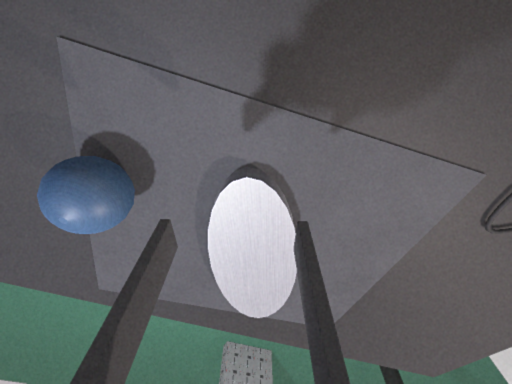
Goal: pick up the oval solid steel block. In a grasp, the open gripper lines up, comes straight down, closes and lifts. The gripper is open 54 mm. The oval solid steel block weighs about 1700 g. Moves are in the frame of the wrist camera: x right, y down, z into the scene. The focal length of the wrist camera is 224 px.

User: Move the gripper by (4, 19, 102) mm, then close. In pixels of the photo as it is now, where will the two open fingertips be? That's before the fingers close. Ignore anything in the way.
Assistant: (220, 233) and (279, 234)

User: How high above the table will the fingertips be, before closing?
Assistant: 11 mm

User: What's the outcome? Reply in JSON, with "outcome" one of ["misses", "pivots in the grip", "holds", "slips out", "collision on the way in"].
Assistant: {"outcome": "collision on the way in"}

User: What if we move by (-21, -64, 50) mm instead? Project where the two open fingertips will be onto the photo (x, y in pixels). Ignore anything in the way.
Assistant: (171, 123) and (251, 124)

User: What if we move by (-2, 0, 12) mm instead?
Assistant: (179, 228) and (286, 229)

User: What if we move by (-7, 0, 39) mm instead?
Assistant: (187, 221) and (273, 222)

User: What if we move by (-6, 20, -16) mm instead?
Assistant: (143, 293) and (285, 296)

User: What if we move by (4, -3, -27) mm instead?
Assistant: (159, 238) and (321, 240)

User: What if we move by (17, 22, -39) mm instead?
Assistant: (183, 338) and (379, 341)

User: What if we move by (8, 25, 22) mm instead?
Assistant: (204, 269) and (302, 271)

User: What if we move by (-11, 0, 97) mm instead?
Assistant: (202, 212) and (263, 213)
